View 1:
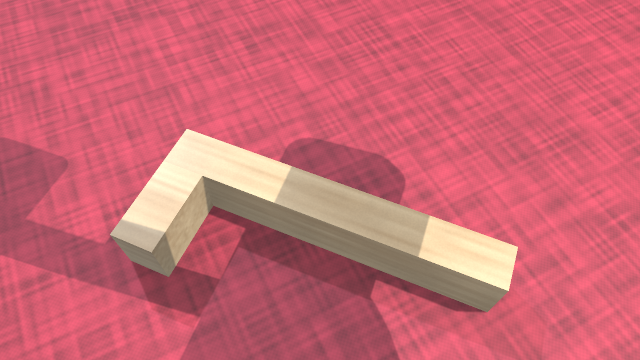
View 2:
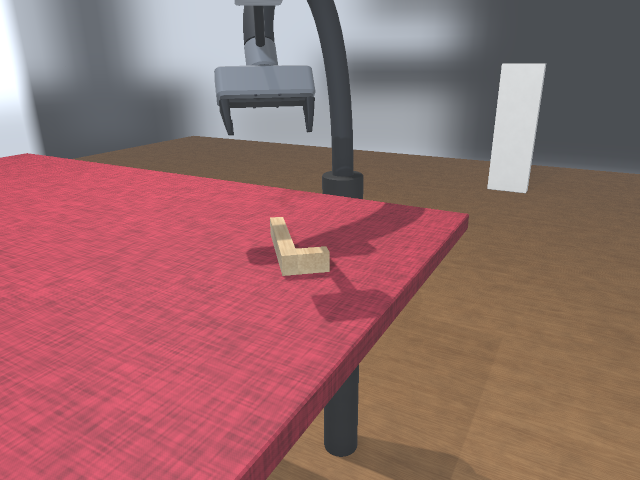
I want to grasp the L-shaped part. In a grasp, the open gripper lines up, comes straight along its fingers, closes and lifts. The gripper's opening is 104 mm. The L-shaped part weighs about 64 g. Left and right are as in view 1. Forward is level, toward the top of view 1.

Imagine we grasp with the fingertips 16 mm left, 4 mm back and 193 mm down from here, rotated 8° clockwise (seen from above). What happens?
A finger hits the table on the way in.
